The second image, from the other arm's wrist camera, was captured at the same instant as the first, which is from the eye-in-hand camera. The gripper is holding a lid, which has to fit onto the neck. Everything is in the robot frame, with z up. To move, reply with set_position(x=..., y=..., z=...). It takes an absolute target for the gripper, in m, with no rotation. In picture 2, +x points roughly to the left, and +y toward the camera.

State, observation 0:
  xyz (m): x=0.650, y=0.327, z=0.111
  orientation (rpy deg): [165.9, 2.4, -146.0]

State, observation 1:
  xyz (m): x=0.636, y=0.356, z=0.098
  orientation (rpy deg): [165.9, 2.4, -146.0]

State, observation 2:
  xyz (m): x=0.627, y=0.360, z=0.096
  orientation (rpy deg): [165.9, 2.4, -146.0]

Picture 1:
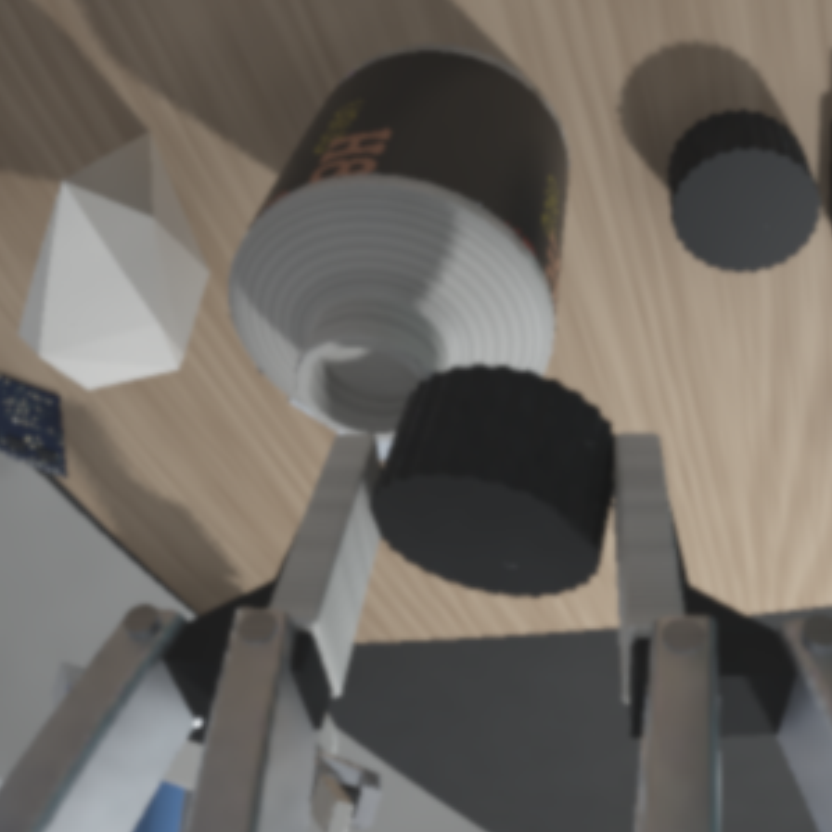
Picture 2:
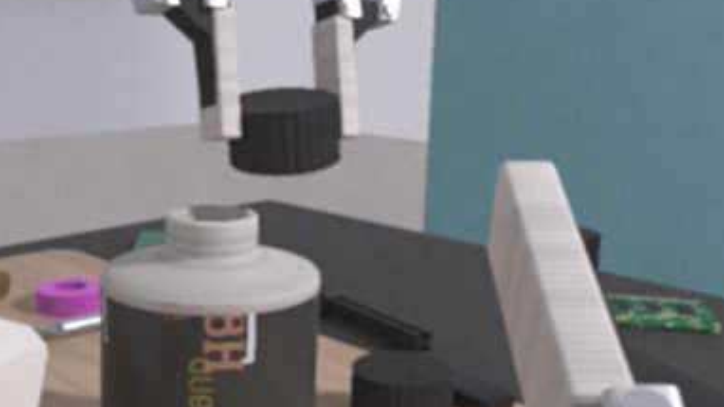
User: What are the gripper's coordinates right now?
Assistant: x=0.627, y=0.360, z=0.096

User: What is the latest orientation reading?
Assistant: [165.9, 2.4, -146.0]

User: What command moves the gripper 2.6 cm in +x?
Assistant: set_position(x=0.653, y=0.360, z=0.096)

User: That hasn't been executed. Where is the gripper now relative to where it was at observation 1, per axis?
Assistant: x=-0.009, y=0.004, z=-0.002
